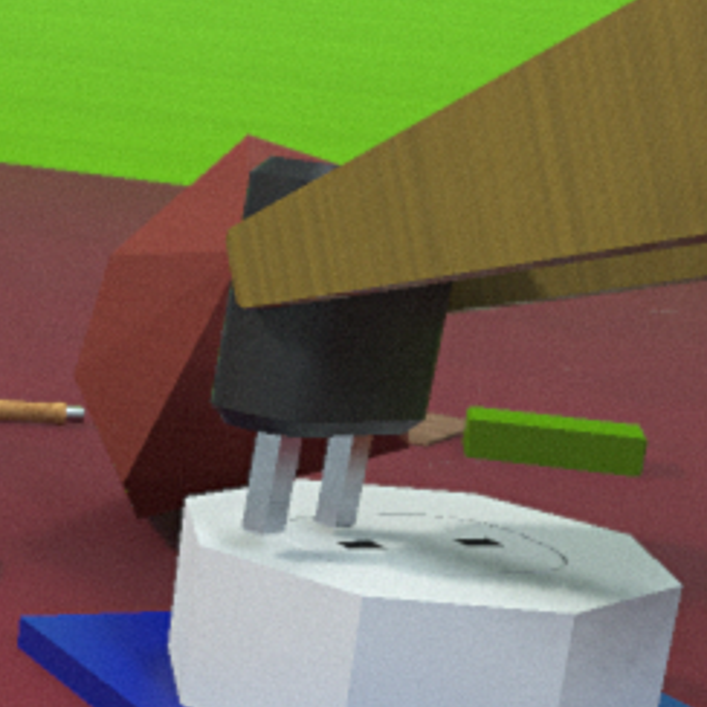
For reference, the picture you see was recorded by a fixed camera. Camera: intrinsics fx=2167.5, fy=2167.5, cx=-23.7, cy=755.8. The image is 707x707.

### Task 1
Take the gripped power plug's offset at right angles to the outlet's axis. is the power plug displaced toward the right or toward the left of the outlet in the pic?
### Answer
toward the left
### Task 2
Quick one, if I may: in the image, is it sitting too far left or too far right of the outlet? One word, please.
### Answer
left
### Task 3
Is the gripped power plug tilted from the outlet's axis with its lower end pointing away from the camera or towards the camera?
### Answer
towards
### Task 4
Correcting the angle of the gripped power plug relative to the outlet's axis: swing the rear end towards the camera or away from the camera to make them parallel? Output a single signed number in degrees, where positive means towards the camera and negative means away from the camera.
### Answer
+4
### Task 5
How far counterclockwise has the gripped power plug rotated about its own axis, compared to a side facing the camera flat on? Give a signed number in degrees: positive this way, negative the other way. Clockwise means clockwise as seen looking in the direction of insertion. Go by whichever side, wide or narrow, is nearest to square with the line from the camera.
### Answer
-29
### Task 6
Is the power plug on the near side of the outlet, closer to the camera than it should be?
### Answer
Yes
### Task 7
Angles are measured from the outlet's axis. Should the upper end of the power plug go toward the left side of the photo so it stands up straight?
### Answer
Yes
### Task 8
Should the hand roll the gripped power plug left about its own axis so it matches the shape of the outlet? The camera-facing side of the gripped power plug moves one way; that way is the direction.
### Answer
yes
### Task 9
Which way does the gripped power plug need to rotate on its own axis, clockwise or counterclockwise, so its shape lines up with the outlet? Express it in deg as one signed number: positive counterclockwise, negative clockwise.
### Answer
-29
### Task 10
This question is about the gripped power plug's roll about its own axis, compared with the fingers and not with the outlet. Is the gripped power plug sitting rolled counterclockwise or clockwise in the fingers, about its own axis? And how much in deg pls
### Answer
0 deg
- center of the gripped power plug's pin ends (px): (299, 529)
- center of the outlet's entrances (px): (420, 543)
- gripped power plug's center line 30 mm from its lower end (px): (335, 336)
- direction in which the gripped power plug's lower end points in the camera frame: [-0.14, 0.95, 0.28]
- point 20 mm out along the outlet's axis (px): (439, 419)
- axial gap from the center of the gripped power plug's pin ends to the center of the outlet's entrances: 2.3 mm
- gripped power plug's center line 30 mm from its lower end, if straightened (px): (325, 336)
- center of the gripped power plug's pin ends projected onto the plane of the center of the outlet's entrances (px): (297, 543)
